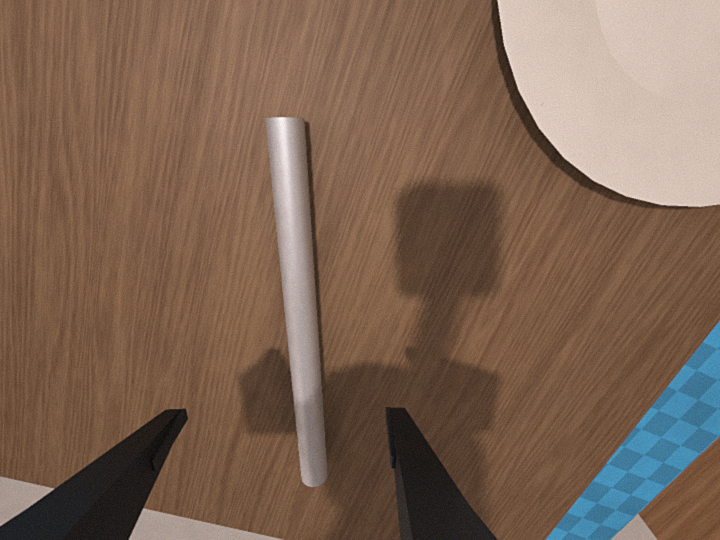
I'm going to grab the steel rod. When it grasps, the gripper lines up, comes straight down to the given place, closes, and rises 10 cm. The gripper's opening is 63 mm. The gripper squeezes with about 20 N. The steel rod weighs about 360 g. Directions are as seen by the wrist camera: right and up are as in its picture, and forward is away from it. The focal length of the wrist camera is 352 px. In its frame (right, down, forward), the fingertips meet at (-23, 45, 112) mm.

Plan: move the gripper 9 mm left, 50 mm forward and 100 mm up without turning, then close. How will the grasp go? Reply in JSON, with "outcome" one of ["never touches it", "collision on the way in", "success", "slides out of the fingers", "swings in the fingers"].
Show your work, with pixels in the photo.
Open fingertips: (221, 152) and (358, 151)
Their height above the table: 5 mm
Way in: clear.
The fingers overlap it by 12 mm from their tips.
Width at the pads: 16 mm
Once gripped, the pads press on it head-on.
Weight: about 360 g
Center of mass: (302, 331), 92 mm horizontally from the middle of where it's gripped
That's more twist than the pads can resist.
Answer: {"outcome": "swings in the fingers"}

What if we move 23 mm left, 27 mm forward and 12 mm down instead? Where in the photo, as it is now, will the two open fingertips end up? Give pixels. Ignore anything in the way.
(161, 417) and (321, 416)

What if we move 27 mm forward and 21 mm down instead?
(220, 439) and (380, 438)

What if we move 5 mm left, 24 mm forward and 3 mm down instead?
(205, 397) and (368, 395)

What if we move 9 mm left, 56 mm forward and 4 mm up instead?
(226, 357) and (358, 356)
